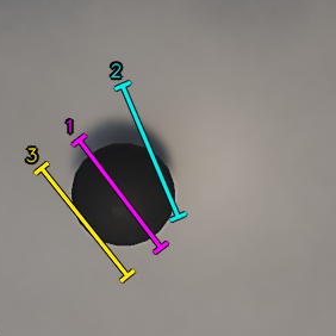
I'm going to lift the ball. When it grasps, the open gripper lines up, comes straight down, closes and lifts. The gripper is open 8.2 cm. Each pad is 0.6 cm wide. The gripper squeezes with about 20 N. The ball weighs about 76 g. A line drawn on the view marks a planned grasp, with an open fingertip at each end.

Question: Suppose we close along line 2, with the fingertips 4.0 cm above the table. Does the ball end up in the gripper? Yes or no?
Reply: No
